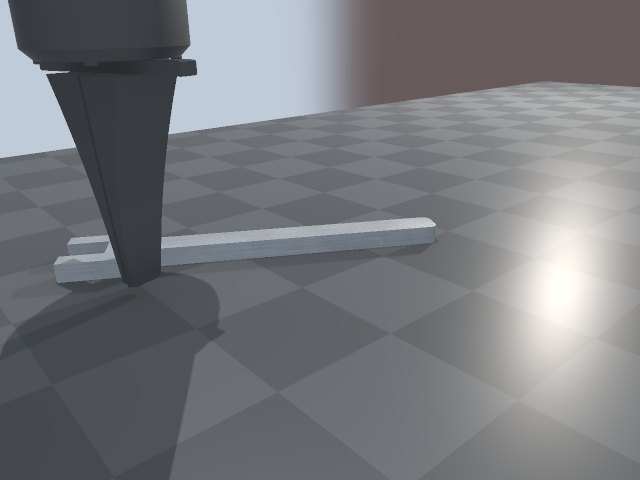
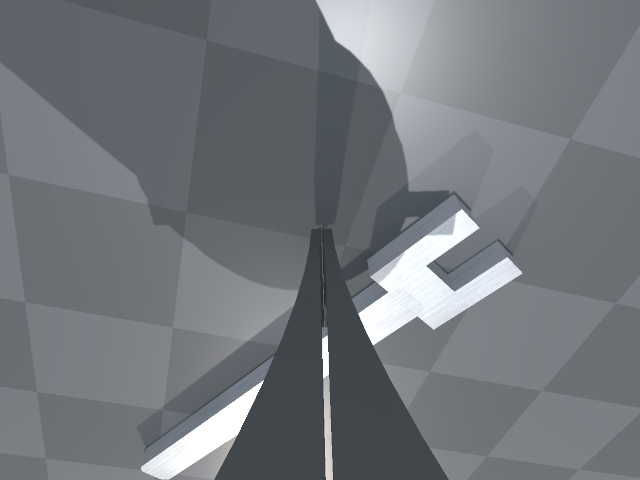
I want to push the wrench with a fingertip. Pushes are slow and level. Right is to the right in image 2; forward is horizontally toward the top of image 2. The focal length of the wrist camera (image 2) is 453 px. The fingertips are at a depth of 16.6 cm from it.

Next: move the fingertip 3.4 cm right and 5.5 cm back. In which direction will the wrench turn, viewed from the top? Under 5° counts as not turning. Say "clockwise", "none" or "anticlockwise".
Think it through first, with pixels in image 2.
The push goes from (322, 246) to (399, 350).
In image 2, it goes mostly down.
The center of mass is at (303, 363).
The push's line passes right of the center of mass.
Pushing down, right of the center of mass, turns it clockwise.
Answer: clockwise

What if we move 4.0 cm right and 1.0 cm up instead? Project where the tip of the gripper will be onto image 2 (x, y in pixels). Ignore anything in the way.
(436, 262)

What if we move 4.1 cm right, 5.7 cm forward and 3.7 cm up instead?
(505, 136)
